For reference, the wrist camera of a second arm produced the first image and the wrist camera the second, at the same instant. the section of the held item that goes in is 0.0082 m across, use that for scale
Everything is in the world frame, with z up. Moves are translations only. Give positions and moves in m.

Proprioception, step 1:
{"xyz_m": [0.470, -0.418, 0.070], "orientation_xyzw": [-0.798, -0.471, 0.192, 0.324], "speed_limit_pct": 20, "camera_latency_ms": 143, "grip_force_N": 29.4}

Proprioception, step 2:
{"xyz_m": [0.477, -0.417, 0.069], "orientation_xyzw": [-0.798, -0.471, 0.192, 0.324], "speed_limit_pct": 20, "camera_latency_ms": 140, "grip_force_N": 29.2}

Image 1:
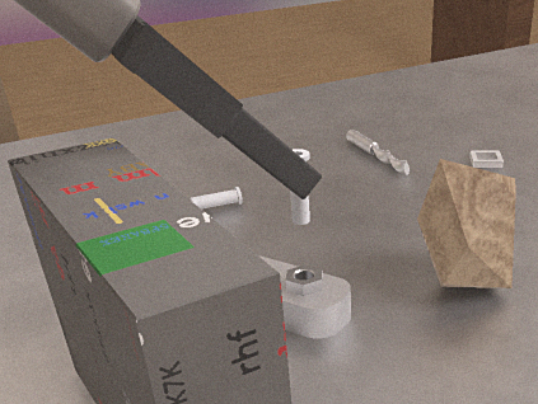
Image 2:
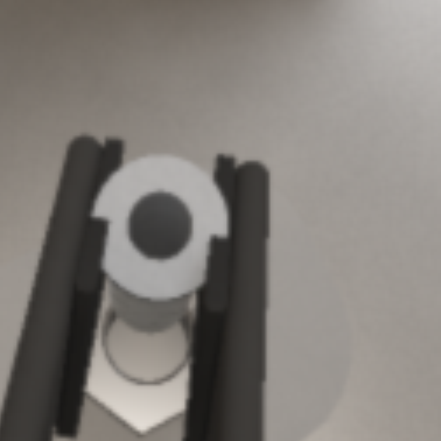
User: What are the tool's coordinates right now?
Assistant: [0.477, -0.417, 0.069]

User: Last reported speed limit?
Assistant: 20%

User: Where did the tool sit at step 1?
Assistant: [0.470, -0.418, 0.070]
